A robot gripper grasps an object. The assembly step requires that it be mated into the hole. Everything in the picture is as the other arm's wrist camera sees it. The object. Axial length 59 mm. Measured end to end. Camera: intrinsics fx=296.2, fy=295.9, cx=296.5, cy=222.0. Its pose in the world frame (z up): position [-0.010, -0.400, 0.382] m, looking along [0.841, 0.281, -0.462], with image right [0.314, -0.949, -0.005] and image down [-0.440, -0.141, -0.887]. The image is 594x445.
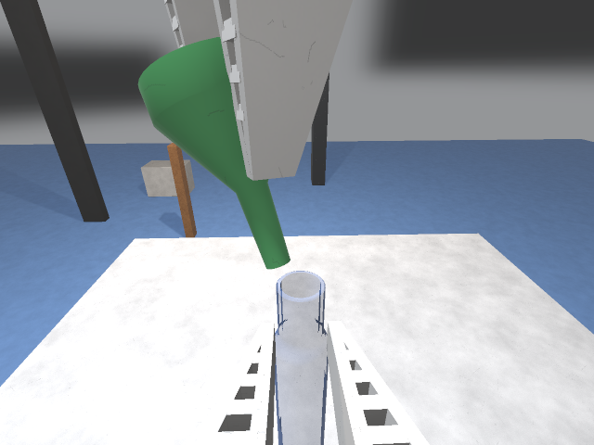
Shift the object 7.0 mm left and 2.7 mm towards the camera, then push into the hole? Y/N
No. That move goes the wrong way. Tilt the object's back end 17° right and 16° towards the camera, pivoting on its tip. Move the object 7.0 mm right and 2.7 mm towards the camera. Then guide it straight in.
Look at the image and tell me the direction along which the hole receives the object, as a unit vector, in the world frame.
[-0.03, -0.01, -1.00]
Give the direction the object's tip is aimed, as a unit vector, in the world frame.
[-0.18, -0.38, -0.91]
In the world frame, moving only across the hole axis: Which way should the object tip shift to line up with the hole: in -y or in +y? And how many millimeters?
-y, 7.5 mm
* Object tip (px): (278, 263)
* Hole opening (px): (300, 284)
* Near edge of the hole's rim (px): (301, 297)
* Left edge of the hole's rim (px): (280, 284)
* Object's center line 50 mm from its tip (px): (223, 106)
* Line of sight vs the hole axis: 52°
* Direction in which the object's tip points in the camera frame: [0.31, 0.94, 0.17]
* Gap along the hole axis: 6.3 mm
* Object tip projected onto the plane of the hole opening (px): (279, 279)
